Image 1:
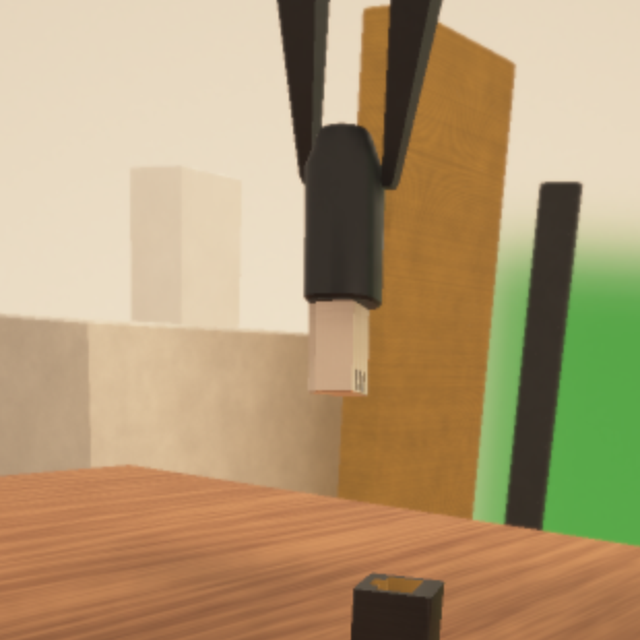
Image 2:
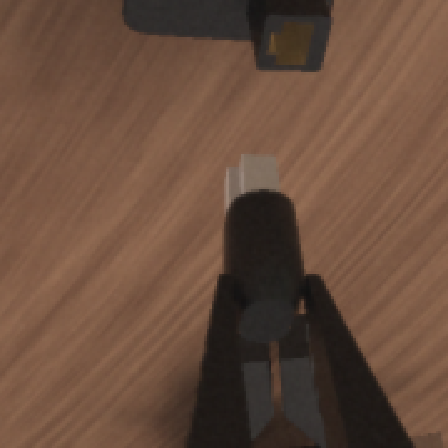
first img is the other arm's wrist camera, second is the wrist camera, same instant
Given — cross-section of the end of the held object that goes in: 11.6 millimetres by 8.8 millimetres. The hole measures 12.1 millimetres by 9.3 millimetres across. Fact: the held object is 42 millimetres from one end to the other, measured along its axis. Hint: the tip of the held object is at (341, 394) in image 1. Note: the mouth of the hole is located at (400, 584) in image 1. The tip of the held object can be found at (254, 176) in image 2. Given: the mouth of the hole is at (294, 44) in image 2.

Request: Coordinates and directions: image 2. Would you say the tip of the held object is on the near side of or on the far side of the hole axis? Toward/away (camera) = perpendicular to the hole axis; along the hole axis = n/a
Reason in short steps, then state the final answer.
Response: Image 2: tip at (254, 176), hole at (294, 44)
Image 1: tip at (341, 394), hole at (400, 584)
Let g be the gap along the axis, d the offset away from image 2's camera, and s the offset to the right in image 2
s ≈ -13.8 mm
In image 2 it looks 25.2 mm out along the axis: 0.59 g + 0.81 d + 0.05 s = 25.2
In image 1 it looks 32.8 mm out along the axis: 0.98 g - 0.21 d + 0.03 s = 32.8
Solving: g = 35.2 mm, d = 6.3 mm
Answer: Far side
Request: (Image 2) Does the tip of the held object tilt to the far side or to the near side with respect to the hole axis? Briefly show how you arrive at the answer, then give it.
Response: If it were straight, the held object would be seen about 44° from end-on
It's seen about 38° from end-on
Its back end leans 44 - 38 = 6° to the near side, so its tip points to the far side
Answer: Far side
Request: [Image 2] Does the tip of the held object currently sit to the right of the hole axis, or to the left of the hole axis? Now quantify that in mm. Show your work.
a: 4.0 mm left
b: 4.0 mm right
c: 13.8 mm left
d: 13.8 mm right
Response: Tip at (254, 176), hole at (294, 44)
Gap along the axis ≈ 35.3 mm
Pushed straight in, it lands at (239, 76)
Its miss has a component of 60.6 px left
Scale that way ≈ 4.4 px/mm
Offset = 60.6 / 4.4 = 13.8 mm
Answer: c
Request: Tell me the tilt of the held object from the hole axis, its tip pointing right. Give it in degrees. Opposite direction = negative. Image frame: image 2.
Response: +2
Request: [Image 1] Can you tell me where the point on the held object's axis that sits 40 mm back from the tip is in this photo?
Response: (346, 147)
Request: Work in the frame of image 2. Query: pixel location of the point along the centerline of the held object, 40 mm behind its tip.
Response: (265, 313)
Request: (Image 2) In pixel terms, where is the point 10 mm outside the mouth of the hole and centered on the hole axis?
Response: (300, 68)
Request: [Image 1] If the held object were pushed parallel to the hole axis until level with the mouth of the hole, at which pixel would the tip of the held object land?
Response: (331, 589)
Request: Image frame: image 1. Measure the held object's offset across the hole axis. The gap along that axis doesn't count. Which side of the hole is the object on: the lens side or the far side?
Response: the lens side
